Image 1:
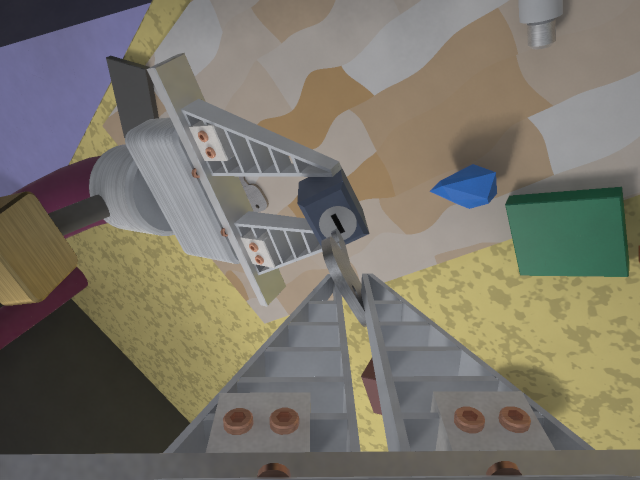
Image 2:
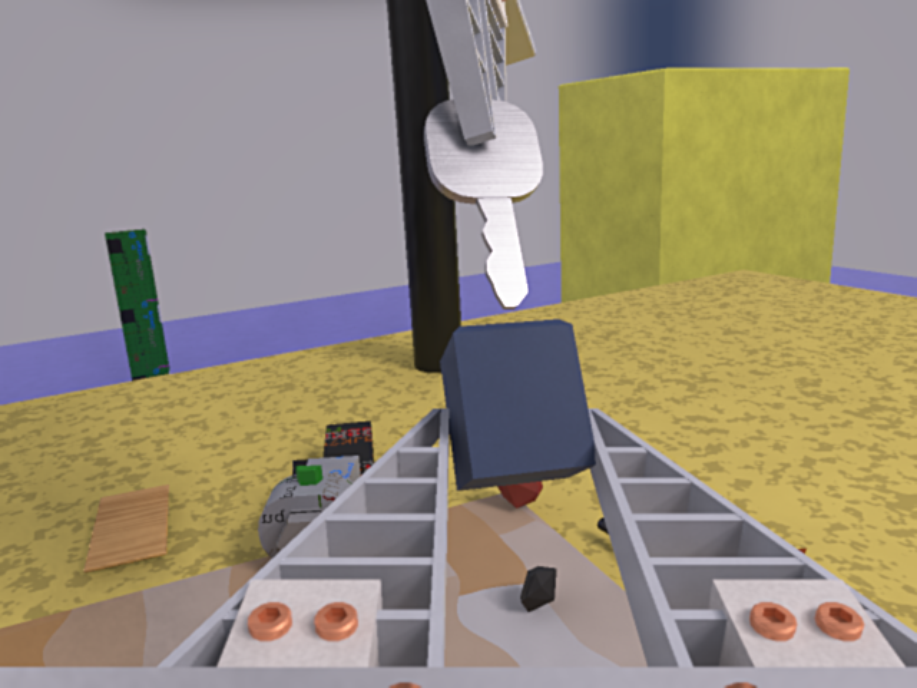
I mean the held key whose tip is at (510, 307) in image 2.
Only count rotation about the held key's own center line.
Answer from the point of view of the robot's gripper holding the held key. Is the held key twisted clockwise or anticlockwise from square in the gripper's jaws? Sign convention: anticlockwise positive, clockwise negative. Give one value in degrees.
30
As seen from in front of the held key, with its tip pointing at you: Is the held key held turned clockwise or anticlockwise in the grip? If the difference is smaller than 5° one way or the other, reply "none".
clockwise
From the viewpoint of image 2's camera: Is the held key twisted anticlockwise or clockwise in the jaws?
clockwise
